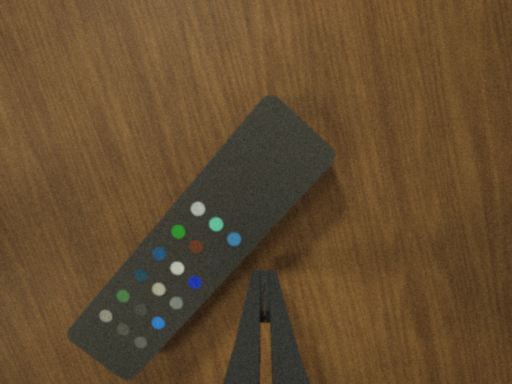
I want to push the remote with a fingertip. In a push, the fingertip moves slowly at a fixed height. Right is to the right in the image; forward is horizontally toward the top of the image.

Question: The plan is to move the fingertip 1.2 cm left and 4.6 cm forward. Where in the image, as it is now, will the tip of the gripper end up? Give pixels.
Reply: (242, 194)

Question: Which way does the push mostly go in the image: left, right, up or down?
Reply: up

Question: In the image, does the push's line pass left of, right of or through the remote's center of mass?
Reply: Right of it

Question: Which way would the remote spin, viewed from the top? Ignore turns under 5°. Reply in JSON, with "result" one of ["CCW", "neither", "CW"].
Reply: {"result": "CCW"}

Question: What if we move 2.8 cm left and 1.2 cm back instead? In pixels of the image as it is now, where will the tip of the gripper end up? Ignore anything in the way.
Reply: (215, 293)

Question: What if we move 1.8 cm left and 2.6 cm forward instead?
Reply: (231, 230)
